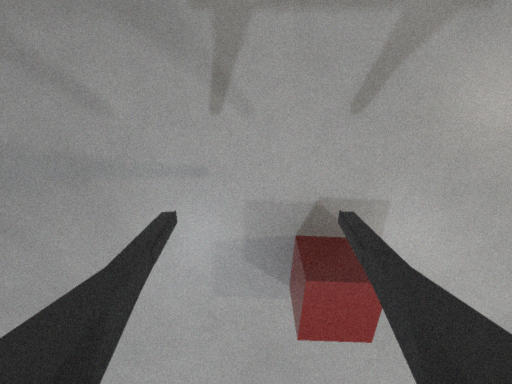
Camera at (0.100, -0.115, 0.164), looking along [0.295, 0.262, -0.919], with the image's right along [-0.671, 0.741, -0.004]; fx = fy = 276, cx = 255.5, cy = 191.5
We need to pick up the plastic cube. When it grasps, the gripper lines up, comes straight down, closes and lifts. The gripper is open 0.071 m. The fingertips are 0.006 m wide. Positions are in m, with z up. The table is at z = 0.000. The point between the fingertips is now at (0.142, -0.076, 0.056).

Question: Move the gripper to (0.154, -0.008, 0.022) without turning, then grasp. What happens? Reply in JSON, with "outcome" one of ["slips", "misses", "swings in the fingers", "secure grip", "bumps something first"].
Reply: {"outcome": "secure grip"}

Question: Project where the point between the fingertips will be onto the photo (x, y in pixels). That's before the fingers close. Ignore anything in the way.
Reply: (324, 267)

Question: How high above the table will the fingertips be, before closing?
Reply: 0.022 m

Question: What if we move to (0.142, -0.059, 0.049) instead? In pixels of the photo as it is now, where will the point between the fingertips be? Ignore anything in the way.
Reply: (283, 229)
